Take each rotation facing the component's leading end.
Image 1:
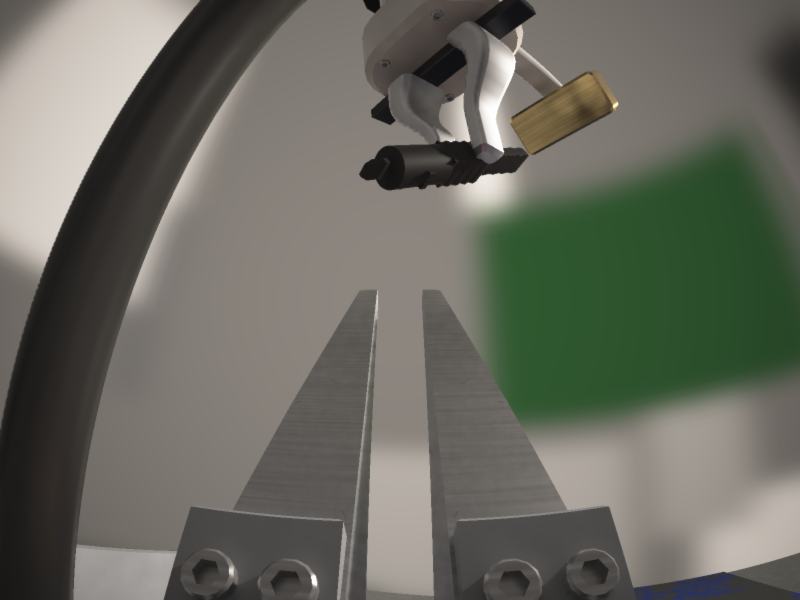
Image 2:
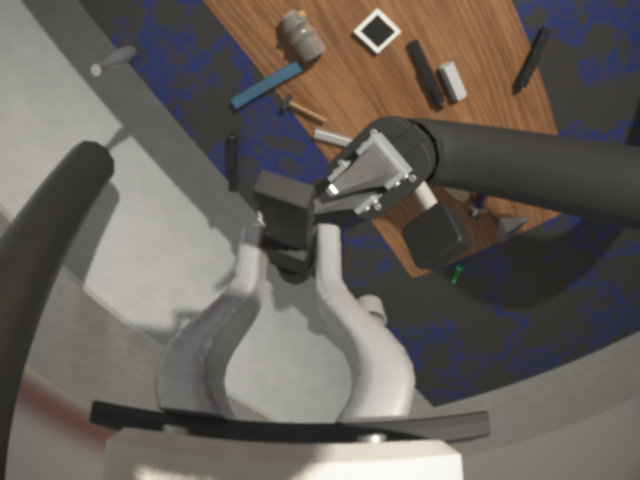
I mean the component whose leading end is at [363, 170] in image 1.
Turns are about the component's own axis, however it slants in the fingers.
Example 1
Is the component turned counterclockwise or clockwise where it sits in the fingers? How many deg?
20° counterclockwise
